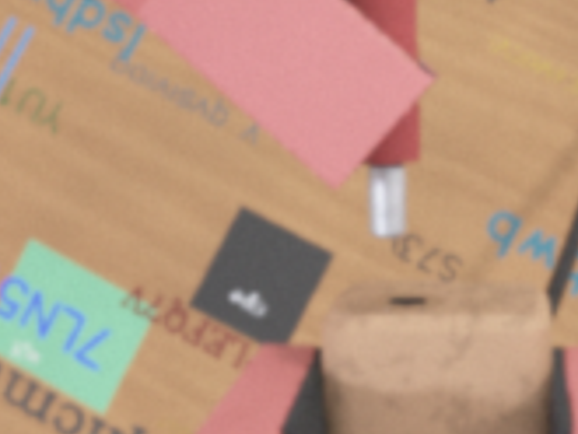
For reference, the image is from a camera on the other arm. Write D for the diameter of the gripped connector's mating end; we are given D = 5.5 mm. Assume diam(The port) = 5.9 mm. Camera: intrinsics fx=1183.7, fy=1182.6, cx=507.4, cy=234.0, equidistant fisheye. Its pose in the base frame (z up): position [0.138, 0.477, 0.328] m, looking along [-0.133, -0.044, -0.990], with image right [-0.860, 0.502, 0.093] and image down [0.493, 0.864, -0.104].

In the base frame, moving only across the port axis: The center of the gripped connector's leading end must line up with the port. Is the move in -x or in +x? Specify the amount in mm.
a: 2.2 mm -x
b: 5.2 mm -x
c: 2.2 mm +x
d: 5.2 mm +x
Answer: a
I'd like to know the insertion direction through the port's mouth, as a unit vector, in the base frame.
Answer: [0.47, 0.85, -0.26]
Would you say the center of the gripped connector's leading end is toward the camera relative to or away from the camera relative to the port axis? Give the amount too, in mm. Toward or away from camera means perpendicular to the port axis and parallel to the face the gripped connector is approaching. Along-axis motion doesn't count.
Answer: Can't tell exactly from this view: somewhere between 7.0 mm toward and 3.0 mm away. I'd look again from closer, or from another side.
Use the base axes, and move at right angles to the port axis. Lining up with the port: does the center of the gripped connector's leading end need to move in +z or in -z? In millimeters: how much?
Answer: Hard to tell from this view: probably between 4.0 mm -z and 7.0 mm +z. A closer look or another angle would help.
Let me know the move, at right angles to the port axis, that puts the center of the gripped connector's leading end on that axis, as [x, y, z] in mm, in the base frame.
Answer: [-2.2, 1.3, 0.3]
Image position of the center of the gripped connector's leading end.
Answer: [388, 236]
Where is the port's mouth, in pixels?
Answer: [407, 301]
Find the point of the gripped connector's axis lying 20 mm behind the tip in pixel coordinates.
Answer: [383, 99]
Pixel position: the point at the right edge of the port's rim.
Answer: [427, 301]
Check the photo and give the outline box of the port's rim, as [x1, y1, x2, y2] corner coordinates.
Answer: [387, 297, 427, 305]
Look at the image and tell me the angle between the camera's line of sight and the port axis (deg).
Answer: 78°
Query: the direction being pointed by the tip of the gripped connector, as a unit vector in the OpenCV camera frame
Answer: [0.02, 0.99, 0.13]
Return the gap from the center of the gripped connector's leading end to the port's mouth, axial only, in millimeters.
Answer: 9.6 mm
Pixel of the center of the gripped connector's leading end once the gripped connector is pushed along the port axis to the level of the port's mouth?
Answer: [389, 301]
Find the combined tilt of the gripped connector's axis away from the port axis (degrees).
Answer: 2°
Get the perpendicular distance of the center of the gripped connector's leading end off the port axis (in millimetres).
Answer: 2.6 mm
